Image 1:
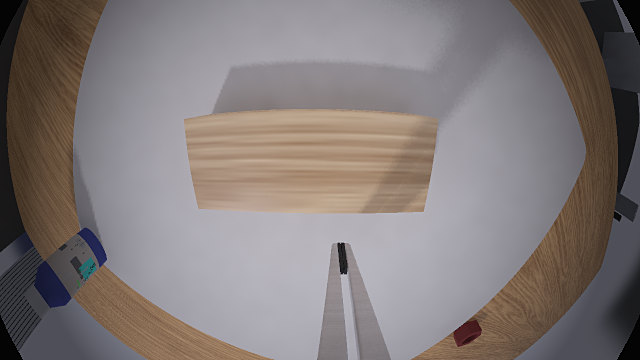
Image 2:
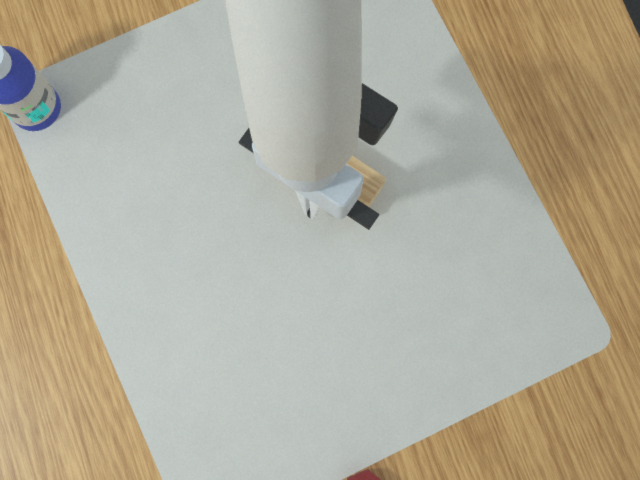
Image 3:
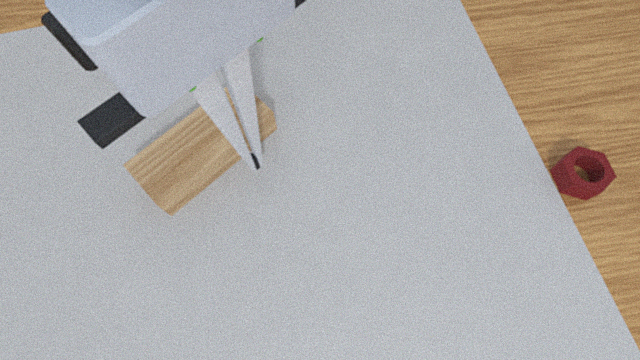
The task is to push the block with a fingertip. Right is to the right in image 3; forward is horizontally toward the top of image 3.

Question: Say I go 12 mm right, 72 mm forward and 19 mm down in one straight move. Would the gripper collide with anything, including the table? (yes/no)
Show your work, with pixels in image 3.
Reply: Path of the gripper's tip: (256, 166) to (280, 94)
Height above the table: 19 mm to 0 mm
After 34 mm, a finger hits the block at (265, 117).
Answer: yes
